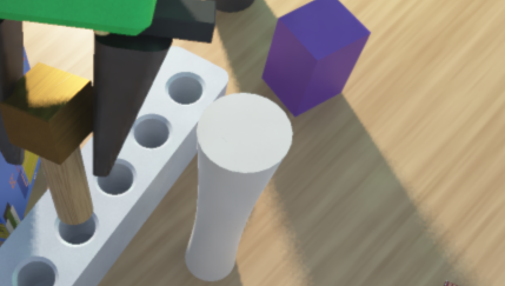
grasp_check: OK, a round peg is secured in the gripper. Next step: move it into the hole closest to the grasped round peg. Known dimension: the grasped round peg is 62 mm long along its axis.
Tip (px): [75, 210]
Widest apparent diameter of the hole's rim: 38 px
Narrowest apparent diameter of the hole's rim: 34 px
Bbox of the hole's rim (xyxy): [57, 208, 95, 243]
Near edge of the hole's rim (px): [81, 242]
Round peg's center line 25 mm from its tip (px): [64, 168]
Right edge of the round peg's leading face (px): [93, 205]
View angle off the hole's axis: 26°
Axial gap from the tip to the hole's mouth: 19 mm
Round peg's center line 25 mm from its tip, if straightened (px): [67, 180]
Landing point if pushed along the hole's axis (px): [80, 228]
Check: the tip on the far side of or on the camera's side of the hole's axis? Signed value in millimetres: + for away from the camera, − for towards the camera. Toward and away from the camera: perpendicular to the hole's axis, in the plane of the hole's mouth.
-2
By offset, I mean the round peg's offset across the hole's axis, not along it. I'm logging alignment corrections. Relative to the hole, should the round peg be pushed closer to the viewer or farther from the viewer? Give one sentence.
It should be pushed farther from the viewer.
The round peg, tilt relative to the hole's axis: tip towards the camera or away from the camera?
Towards
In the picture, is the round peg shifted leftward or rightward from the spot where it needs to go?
It's shifted rightward.
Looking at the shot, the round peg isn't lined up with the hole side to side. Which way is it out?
Right
